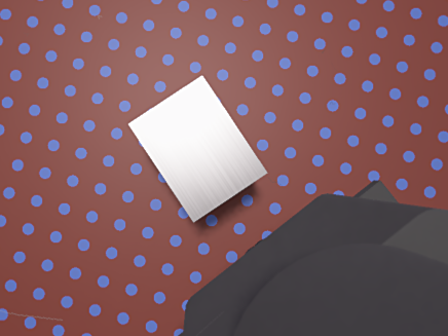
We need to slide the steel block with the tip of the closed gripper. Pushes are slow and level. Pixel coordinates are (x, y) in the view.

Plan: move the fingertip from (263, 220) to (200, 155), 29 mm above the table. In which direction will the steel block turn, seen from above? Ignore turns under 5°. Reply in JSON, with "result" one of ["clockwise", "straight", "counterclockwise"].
{"result": "straight"}
